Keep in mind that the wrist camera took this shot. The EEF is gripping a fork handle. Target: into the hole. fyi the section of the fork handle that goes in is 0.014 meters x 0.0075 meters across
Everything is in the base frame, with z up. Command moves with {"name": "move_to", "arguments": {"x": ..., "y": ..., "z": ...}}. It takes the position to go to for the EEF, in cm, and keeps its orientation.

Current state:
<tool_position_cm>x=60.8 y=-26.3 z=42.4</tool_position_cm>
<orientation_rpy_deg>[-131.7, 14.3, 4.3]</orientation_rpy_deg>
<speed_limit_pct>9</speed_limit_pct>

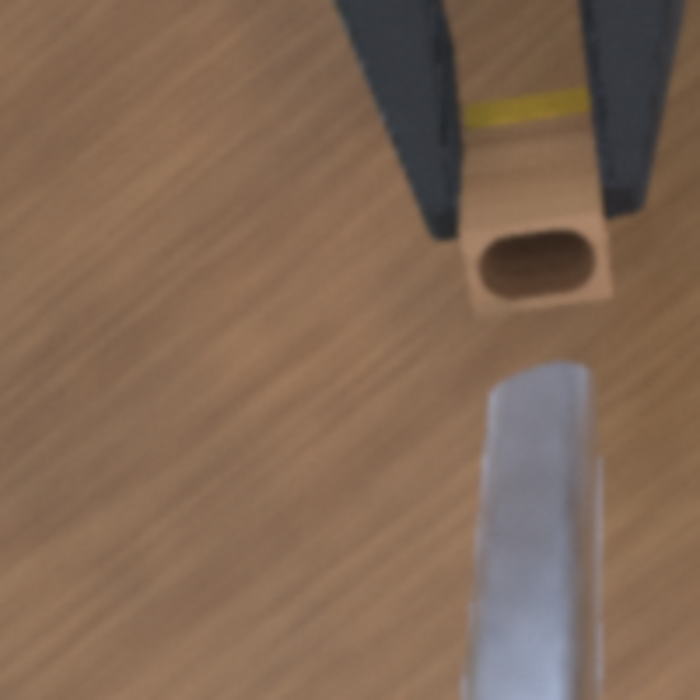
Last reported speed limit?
9%

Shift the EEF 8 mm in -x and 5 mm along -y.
{"name": "move_to", "arguments": {"x": 60.0, "y": -26.8, "z": 42.4}}
